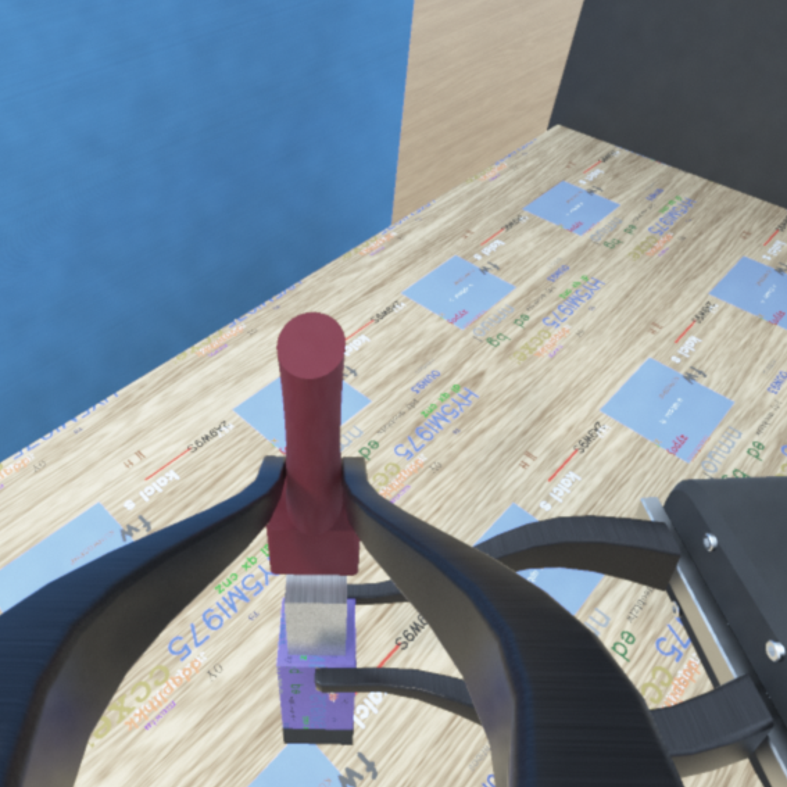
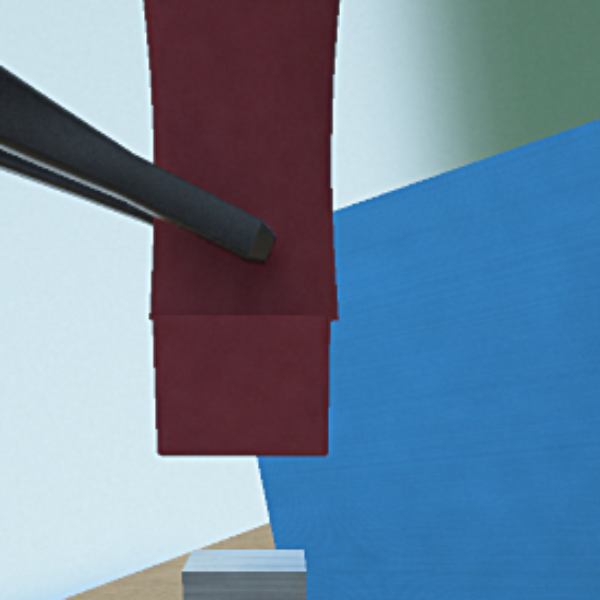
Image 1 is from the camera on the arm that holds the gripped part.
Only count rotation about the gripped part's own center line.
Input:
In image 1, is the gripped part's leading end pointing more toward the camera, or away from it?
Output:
away
